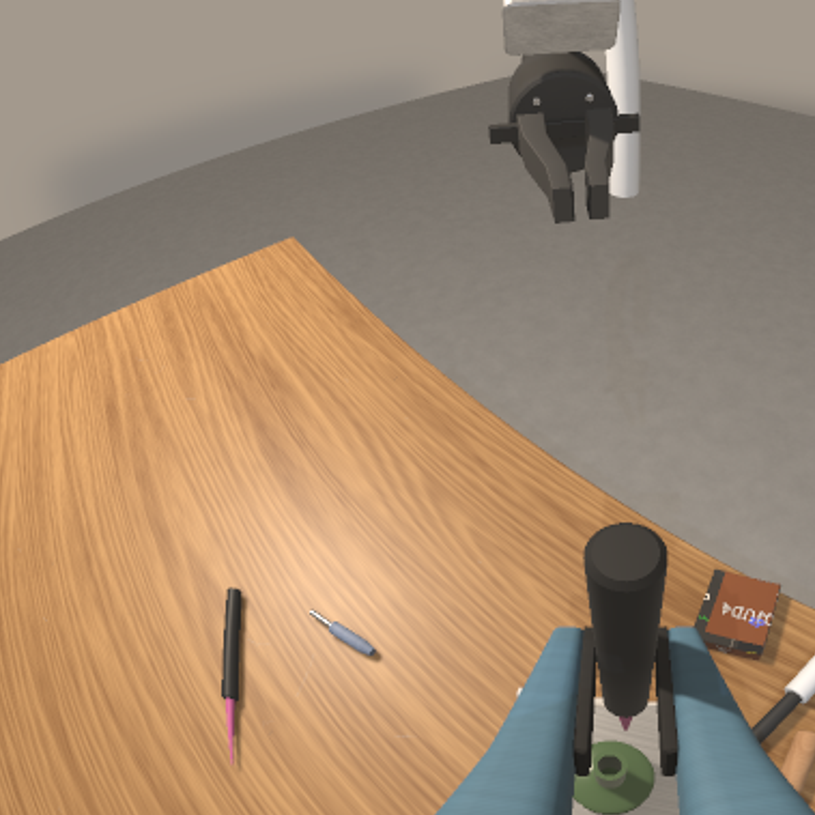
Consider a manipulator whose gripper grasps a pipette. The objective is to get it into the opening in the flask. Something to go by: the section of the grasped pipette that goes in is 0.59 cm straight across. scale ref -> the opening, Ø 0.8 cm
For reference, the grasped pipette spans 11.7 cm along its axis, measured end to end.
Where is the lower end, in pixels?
[625, 729]
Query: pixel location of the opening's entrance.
[609, 765]
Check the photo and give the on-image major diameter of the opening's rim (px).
25
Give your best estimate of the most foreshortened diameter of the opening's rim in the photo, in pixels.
20
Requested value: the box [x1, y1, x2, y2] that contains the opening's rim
[597, 755, 622, 775]
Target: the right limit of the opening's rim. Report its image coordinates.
[622, 765]
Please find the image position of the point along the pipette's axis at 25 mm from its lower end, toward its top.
[625, 712]
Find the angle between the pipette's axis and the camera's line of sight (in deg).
11
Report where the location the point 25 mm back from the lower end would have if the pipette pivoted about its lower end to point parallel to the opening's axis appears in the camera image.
[627, 713]
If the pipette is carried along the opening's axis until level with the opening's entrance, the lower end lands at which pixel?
[623, 746]
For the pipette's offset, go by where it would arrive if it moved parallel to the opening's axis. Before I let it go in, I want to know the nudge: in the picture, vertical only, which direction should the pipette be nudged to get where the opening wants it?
Down
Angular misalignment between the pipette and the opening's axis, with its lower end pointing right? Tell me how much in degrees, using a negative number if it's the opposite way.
+1
